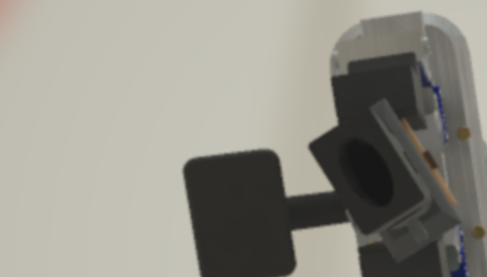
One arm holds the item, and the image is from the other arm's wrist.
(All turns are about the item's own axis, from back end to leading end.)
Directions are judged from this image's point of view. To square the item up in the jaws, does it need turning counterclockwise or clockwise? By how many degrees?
Clockwise, 24°
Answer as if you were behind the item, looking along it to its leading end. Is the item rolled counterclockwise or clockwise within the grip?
Clockwise
